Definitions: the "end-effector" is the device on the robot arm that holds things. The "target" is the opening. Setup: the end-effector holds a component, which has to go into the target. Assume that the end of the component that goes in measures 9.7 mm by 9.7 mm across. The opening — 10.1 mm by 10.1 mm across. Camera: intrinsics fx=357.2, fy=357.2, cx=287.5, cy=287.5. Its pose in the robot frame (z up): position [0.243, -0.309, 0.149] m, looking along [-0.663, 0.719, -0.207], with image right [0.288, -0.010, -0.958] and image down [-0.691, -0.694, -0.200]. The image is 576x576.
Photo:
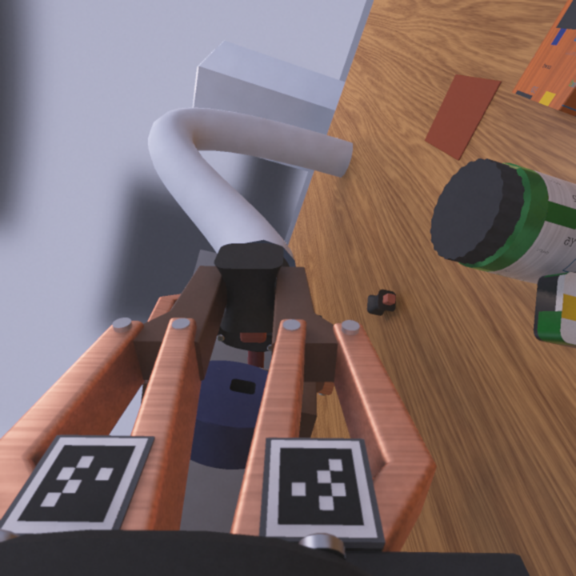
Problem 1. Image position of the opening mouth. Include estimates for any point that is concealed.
(243, 386)
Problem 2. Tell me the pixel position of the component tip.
(254, 335)
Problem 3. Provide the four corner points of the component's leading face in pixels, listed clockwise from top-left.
(243, 327), (266, 328), (265, 342), (240, 342)
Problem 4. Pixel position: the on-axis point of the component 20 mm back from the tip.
(251, 290)
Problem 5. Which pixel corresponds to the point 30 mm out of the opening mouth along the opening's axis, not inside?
(257, 316)
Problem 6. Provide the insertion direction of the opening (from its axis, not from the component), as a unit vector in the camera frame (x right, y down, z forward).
[-0.22, 0.95, 0.22]
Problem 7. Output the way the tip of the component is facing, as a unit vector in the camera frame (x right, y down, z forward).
[-0.01, 0.87, 0.50]
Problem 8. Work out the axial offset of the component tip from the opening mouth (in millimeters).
22.0
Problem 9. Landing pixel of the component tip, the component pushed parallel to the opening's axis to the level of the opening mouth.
(243, 385)
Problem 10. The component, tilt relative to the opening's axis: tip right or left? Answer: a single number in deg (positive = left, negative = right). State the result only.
-12
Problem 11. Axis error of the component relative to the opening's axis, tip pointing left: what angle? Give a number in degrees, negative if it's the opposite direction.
-12
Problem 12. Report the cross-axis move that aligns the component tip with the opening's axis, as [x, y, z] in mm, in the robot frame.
[0.3, -0.6, 0.2]
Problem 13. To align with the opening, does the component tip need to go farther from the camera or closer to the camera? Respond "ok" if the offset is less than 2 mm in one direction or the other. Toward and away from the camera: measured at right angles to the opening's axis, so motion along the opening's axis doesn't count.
ok
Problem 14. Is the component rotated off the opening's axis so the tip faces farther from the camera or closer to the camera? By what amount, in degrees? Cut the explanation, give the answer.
17° farther
